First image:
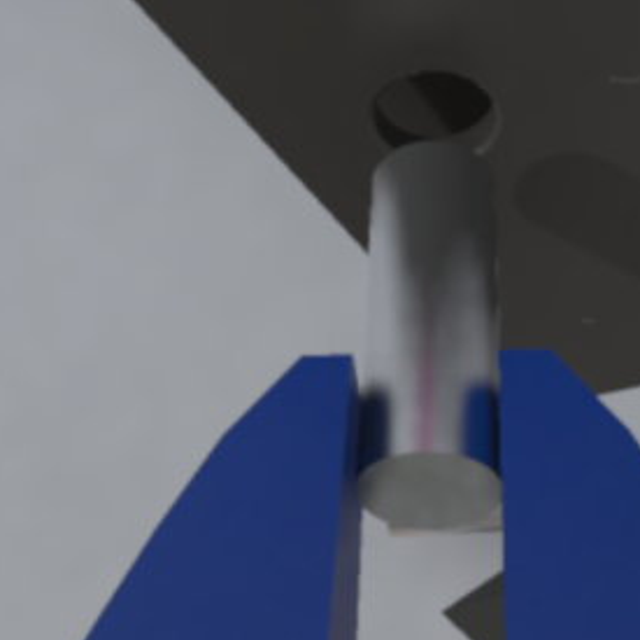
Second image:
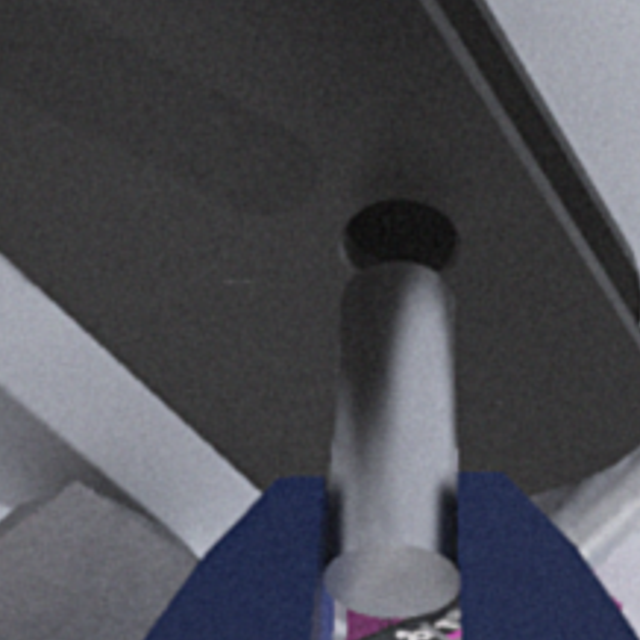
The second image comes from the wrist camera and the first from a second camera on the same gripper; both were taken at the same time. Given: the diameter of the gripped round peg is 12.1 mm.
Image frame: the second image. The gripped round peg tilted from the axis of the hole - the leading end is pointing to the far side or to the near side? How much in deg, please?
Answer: 0 deg
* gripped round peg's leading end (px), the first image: (434, 185)
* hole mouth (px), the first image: (434, 121)
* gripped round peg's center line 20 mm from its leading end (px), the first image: (431, 346)
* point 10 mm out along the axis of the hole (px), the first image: (433, 191)
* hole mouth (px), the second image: (399, 246)
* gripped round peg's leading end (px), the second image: (397, 303)
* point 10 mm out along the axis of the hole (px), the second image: (397, 309)
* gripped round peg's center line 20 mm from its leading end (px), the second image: (394, 449)
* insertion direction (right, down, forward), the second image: [0.03, -0.74, 0.67]
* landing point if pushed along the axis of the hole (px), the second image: (398, 245)
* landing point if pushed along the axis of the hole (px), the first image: (435, 121)
